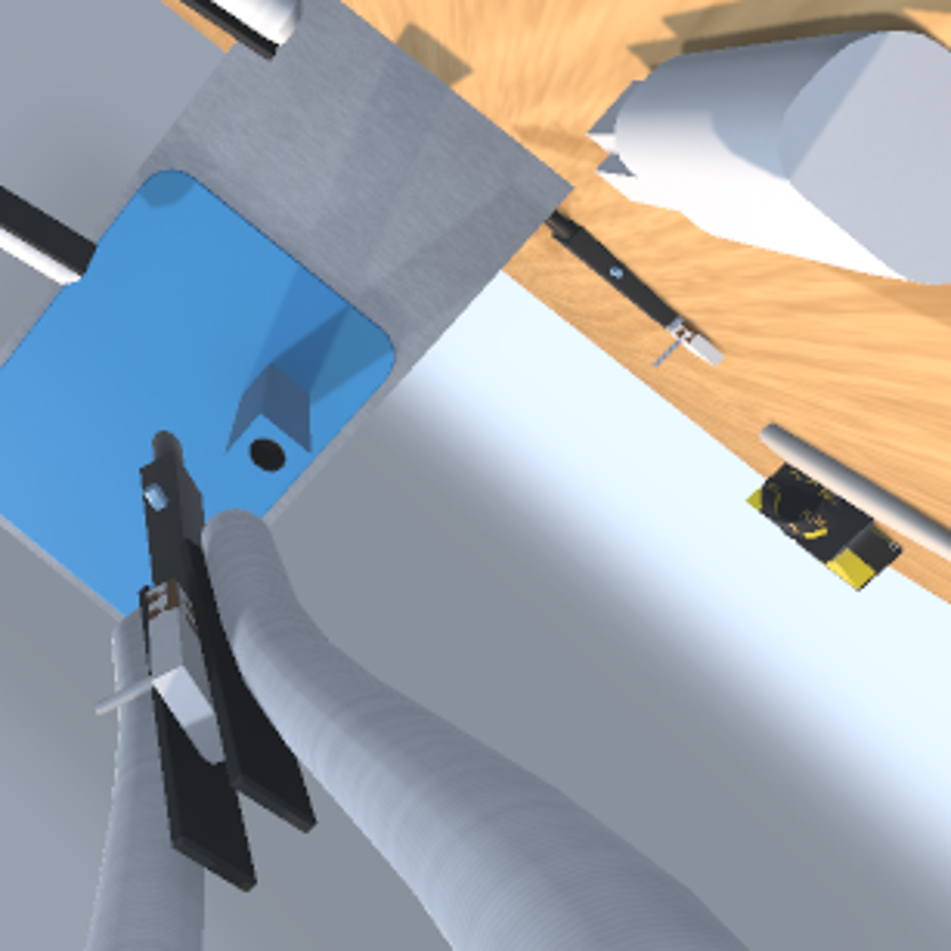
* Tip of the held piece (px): x=167, y=446
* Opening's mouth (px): x=267, y=454
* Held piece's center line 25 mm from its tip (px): x=174, y=516
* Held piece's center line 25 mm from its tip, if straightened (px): x=143, y=492
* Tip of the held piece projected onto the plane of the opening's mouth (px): x=183, y=414

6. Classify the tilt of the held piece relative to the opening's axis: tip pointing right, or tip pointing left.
Left

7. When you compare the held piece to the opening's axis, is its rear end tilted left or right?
Right

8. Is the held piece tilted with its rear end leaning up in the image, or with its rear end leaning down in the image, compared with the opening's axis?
Down

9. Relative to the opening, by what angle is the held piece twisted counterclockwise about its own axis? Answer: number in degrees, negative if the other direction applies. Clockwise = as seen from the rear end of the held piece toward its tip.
-21

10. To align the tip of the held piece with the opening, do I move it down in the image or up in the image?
Down

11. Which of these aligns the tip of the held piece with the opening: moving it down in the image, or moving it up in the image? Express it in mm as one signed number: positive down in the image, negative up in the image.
6.3

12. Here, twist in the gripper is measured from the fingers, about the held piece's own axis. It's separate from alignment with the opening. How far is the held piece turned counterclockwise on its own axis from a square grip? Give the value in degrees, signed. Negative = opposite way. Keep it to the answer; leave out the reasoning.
-21
